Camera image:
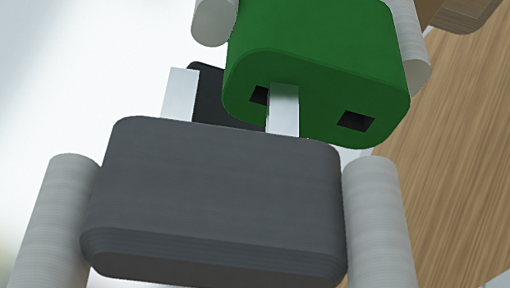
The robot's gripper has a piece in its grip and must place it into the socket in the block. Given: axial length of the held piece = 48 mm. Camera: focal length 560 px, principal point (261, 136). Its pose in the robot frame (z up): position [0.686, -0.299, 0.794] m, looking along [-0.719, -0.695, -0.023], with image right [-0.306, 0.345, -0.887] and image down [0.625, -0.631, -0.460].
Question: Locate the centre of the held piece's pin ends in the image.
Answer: (234, 81)

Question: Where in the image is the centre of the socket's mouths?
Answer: (312, 109)

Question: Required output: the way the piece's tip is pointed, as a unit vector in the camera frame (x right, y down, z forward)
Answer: [0.04, -0.75, 0.66]

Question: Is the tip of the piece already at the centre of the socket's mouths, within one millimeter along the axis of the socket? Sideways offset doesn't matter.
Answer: Yes

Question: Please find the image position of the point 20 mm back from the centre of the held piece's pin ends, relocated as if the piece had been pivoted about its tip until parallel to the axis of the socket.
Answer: (227, 148)

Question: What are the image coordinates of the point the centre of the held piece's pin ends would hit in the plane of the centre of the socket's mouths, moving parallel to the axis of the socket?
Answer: (234, 80)

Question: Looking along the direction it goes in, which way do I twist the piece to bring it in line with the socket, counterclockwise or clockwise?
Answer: Twist it 10° clockwise.

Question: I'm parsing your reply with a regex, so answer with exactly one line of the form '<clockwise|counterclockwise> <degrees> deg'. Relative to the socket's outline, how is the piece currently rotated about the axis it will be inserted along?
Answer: counterclockwise 10 deg

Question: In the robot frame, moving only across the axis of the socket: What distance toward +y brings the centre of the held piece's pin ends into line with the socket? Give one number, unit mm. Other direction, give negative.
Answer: -2

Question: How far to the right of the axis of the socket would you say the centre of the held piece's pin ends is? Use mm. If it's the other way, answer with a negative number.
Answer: -18

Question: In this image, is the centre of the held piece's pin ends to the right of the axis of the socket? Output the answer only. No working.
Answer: No

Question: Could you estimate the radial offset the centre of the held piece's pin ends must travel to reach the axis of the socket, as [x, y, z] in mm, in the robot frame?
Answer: [-5.9, -2.0, -19.0]

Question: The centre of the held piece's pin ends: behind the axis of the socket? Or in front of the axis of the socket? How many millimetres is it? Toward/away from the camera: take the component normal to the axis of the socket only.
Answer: 9 mm in front

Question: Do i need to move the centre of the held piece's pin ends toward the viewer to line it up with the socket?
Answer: No

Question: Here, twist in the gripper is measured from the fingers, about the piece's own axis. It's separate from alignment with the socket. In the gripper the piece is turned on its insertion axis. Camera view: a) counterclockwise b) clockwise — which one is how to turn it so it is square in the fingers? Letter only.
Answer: a

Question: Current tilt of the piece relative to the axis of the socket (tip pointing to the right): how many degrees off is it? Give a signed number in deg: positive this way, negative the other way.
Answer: 1
